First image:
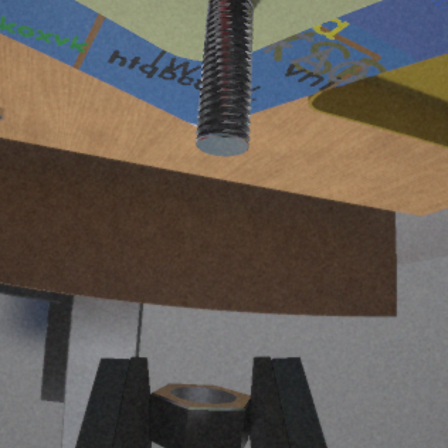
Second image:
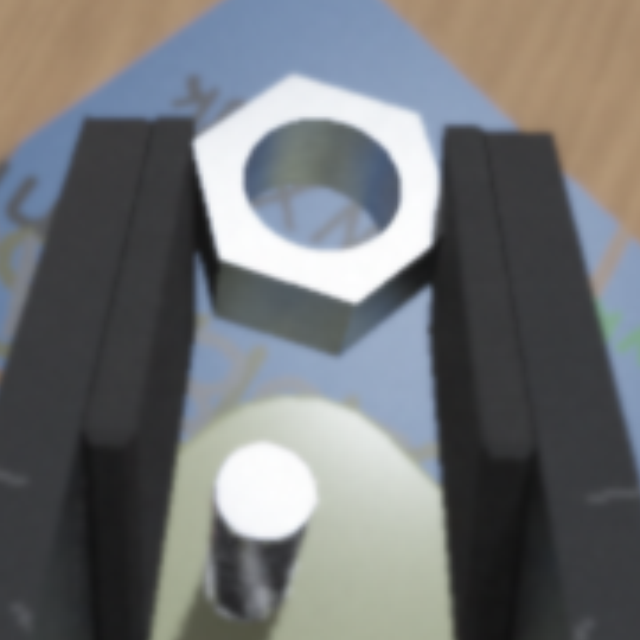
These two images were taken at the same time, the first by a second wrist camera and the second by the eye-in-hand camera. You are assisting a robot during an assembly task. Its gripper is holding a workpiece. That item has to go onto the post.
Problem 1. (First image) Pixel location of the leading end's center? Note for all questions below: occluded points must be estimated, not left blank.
[203, 394]

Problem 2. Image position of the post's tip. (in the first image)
[222, 147]

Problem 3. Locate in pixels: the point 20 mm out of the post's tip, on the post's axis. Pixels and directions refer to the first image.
[212, 288]

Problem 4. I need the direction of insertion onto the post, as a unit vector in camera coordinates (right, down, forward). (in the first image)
[0.07, -0.94, 0.33]

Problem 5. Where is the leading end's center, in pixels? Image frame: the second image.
[307, 249]

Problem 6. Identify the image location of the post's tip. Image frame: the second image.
[265, 491]

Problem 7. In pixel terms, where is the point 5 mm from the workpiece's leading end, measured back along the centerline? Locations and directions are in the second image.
[318, 202]

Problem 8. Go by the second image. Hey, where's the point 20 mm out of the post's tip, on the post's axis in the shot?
[285, 395]

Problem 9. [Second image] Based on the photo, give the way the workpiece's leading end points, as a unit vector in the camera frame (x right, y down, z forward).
[-0.14, 0.47, 0.87]

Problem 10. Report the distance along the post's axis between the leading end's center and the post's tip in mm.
35 mm

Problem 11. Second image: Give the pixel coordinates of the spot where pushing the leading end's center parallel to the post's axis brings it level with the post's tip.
[268, 450]

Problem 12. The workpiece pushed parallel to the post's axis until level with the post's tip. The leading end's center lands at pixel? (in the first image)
[220, 155]

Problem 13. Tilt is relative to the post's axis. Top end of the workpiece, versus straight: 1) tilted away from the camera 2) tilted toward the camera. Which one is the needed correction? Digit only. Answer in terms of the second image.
2

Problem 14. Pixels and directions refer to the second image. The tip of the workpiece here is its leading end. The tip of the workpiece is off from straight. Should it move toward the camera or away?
away

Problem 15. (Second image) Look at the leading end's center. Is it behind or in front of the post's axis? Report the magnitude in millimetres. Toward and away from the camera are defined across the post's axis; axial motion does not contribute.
3 mm behind

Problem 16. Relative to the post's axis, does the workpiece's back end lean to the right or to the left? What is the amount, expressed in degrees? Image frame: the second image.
1° right

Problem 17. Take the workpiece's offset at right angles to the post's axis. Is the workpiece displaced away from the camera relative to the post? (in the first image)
Yes

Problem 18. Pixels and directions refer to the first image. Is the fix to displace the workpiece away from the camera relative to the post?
No
